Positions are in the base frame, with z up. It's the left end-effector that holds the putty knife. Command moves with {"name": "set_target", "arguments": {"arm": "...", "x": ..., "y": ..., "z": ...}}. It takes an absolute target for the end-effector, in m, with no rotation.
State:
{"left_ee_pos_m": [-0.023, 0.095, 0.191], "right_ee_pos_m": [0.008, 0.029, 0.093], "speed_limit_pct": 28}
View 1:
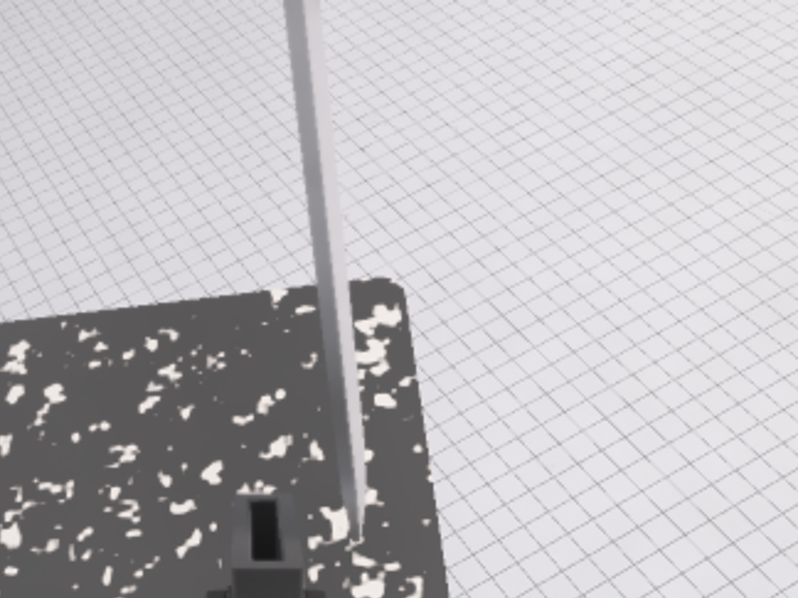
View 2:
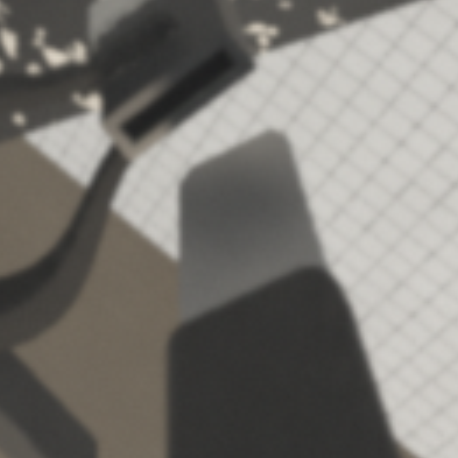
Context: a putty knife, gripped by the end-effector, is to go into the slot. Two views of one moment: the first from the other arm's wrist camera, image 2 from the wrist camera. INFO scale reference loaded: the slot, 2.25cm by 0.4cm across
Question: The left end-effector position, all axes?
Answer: [-0.023, 0.095, 0.191]
